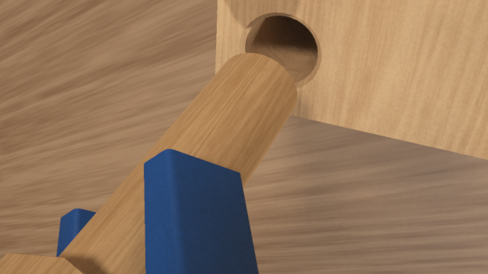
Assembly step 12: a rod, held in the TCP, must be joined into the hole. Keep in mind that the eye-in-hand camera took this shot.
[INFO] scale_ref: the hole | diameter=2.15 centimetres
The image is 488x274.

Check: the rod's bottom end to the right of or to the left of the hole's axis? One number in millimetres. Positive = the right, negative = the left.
1

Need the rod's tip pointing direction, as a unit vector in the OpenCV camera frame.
[0.54, -0.58, 0.61]

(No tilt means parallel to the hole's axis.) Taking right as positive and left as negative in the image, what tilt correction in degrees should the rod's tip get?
-3°

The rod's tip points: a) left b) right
b

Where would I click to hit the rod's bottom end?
(257, 88)

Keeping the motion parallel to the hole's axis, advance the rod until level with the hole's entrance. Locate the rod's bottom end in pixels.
(282, 57)

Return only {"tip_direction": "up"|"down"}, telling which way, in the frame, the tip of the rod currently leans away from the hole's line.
{"tip_direction": "up"}

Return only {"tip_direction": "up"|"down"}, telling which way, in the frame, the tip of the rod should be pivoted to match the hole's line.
{"tip_direction": "down"}

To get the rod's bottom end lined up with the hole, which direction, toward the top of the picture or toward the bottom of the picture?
up

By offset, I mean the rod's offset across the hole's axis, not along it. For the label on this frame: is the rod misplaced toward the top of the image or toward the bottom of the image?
Bottom

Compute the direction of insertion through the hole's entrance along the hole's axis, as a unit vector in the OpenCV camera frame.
[0.50, -0.47, 0.73]

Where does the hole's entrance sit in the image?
(278, 53)

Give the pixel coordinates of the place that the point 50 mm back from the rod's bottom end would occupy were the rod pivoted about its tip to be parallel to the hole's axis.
(166, 199)

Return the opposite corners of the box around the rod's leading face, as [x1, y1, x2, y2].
[220, 52, 297, 121]

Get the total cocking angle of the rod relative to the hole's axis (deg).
9 degrees
